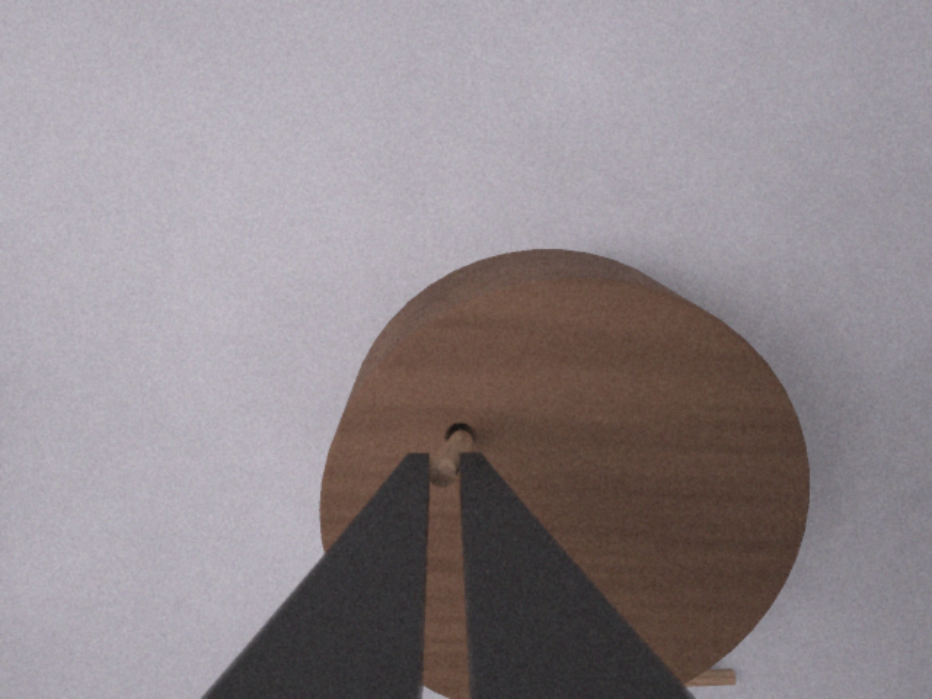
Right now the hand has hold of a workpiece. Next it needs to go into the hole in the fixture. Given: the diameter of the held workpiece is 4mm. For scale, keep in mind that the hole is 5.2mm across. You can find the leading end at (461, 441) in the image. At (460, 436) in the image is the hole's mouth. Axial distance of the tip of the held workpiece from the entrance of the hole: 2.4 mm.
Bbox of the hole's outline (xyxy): [446, 423, 474, 449]
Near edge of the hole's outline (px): (459, 423)
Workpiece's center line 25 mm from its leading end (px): (444, 468)
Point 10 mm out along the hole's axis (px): (462, 460)
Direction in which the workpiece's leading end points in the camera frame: [0.09, -0.02, 1.00]
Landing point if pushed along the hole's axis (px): (460, 436)
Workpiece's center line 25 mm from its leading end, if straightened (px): (466, 512)
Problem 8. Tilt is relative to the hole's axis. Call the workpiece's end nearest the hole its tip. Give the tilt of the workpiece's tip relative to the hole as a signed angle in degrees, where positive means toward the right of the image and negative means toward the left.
+6°
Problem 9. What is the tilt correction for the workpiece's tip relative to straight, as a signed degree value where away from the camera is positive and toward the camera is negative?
-15°
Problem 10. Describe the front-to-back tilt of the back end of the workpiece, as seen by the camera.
Leaning toward the camera
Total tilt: 17°
